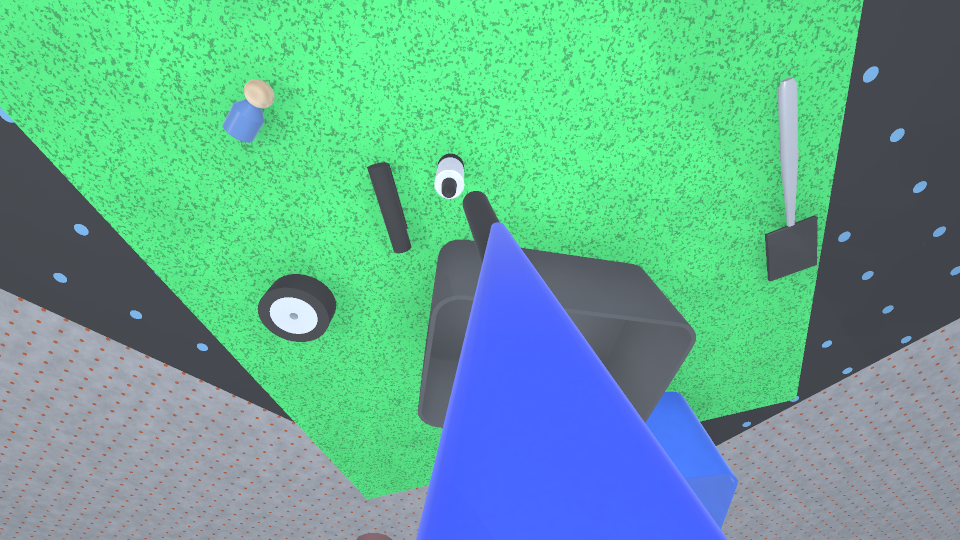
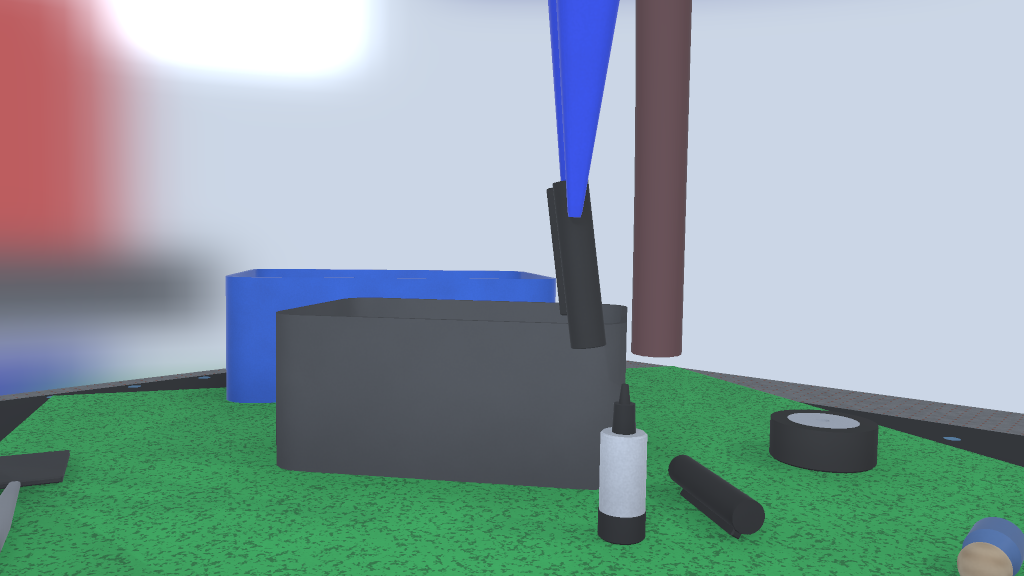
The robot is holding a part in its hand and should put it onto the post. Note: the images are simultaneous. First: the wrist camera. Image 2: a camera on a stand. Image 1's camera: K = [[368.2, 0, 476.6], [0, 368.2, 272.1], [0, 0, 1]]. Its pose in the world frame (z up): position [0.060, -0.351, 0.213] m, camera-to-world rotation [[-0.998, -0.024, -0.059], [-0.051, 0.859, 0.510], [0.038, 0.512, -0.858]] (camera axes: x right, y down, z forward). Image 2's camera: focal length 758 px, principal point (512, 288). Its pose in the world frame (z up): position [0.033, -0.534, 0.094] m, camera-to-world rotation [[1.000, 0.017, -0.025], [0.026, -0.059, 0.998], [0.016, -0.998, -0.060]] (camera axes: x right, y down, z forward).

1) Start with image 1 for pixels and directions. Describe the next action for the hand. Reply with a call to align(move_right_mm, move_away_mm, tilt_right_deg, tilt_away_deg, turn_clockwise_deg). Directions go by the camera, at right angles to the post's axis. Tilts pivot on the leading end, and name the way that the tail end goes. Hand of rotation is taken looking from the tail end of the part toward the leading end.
align(-11.9, 0.7, -7, -2, 0)
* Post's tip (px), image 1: (448, 195)
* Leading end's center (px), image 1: (475, 203)
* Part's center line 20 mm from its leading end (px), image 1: (483, 223)
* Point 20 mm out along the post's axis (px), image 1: (447, 211)
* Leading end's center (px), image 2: (588, 346)
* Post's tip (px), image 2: (625, 384)
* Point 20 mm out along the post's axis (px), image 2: (626, 321)
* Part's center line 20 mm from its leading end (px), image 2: (581, 283)
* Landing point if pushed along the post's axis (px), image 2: (587, 384)
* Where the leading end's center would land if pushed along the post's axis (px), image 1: (474, 193)
